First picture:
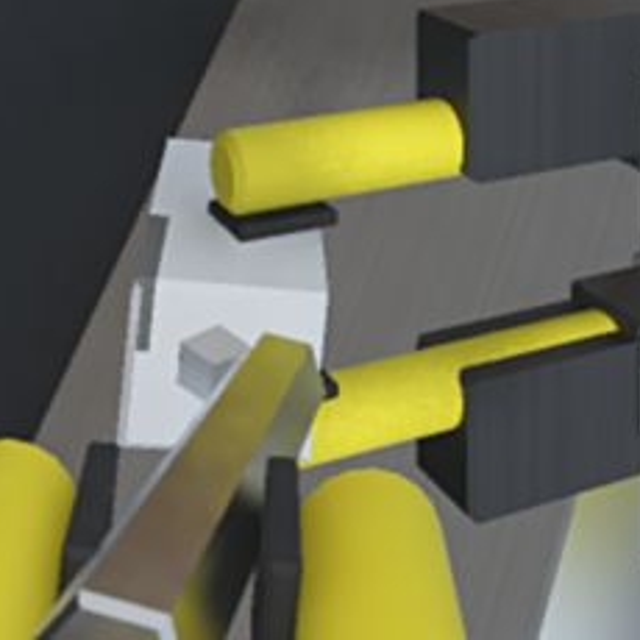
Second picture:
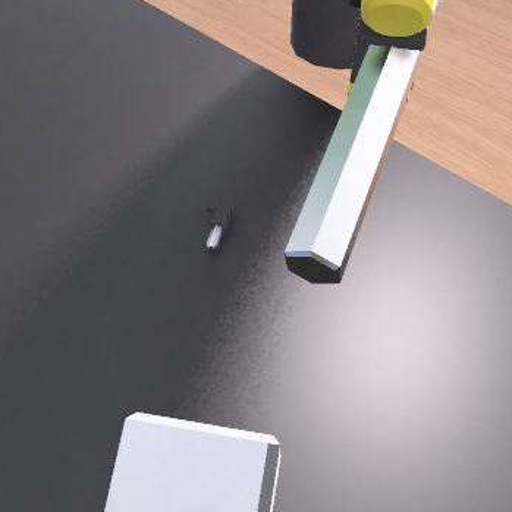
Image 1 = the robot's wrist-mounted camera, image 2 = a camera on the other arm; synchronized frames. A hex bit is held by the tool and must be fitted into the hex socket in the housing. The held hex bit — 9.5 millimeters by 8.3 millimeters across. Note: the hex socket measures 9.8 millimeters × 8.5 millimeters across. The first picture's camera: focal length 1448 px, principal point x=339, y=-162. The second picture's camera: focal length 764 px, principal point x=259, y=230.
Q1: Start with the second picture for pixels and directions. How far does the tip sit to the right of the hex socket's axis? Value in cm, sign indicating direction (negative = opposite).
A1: +0.93

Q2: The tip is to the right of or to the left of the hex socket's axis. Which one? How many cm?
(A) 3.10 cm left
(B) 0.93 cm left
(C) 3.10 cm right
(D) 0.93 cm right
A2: D

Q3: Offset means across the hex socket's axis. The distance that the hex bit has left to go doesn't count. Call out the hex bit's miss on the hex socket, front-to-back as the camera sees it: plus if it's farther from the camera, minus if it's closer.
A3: -6.7 mm

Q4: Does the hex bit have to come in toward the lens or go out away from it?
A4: out

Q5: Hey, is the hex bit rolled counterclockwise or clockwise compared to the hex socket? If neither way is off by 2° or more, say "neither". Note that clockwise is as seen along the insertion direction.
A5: Counterclockwise

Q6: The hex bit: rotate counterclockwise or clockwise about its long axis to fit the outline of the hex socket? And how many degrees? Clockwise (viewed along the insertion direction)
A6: 23° clockwise

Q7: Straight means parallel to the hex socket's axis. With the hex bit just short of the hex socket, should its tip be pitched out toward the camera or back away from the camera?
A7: Back away from the camera

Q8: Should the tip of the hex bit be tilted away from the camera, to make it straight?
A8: Yes

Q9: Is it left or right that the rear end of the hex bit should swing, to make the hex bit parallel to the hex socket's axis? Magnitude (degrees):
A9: 12° left
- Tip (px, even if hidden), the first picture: x=279, y=379
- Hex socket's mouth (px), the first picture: x=214, y=365
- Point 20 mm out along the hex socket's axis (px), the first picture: x=207, y=449
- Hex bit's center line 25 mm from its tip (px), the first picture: x=240, y=446
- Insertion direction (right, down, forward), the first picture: [-0.05, -0.06, 1.00]
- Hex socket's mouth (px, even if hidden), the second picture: x=218, y=434
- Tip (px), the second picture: x=311, y=270
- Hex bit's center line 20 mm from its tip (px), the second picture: x=353, y=163
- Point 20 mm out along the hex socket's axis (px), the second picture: x=242, y=299
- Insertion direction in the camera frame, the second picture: [-0.17, 0.92, -0.35]
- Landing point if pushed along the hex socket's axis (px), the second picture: x=285, y=441
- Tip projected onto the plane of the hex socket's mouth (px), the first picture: x=277, y=288
